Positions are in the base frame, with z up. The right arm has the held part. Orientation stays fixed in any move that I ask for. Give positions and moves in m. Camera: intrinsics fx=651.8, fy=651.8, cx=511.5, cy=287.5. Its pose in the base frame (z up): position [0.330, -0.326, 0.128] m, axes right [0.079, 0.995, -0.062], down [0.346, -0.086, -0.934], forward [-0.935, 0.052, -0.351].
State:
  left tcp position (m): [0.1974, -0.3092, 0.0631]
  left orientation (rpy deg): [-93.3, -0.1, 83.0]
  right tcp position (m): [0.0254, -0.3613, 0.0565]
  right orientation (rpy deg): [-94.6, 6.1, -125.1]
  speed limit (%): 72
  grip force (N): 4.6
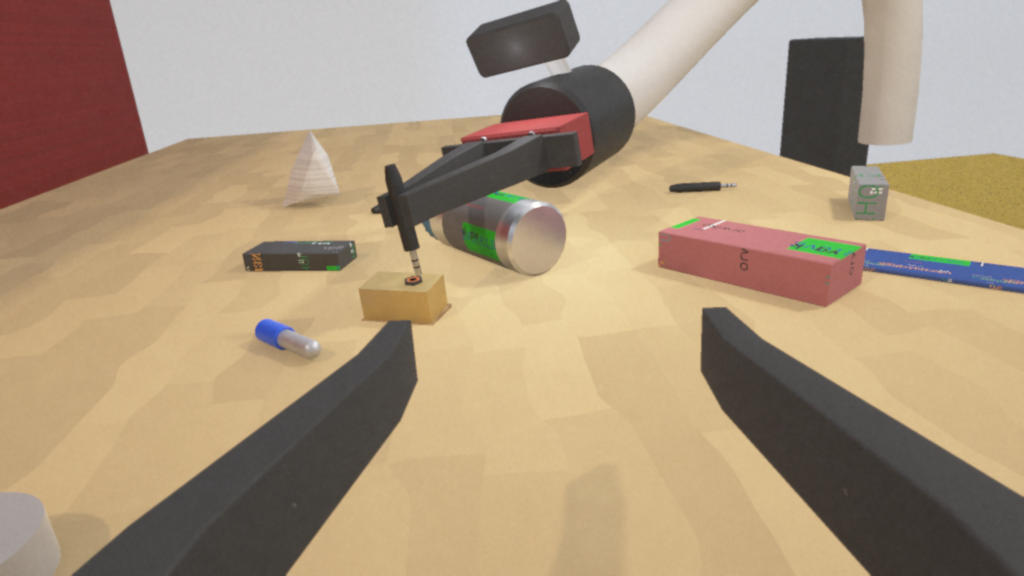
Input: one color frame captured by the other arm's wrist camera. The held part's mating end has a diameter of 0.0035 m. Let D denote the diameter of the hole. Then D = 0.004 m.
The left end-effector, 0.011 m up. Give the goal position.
[0.1974, -0.3092, 0.0741]
